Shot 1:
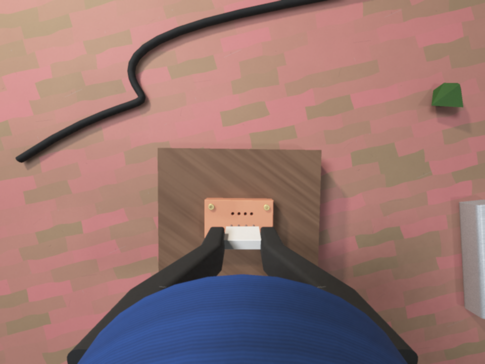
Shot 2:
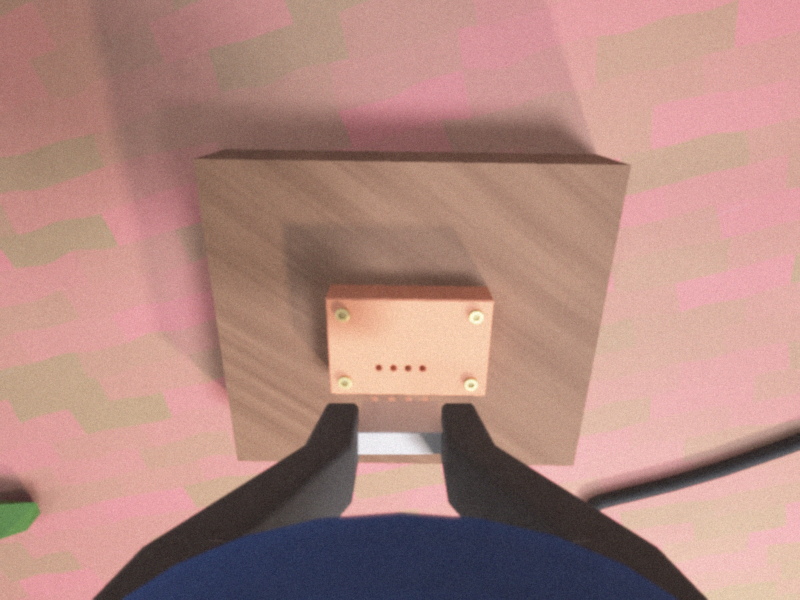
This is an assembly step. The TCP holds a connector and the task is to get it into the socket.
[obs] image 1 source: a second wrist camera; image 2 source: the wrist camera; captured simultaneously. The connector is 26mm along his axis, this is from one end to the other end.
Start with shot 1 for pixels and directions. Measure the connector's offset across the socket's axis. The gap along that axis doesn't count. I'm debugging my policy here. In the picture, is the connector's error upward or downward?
Downward
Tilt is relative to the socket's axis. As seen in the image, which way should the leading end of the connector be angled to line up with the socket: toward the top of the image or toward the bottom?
bottom
